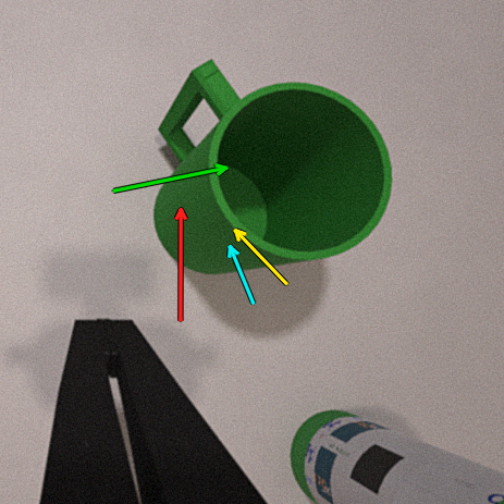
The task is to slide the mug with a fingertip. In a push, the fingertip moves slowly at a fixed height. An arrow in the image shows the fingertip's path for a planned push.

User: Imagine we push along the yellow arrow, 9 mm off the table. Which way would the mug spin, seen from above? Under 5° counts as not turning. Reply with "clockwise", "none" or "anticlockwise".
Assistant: none
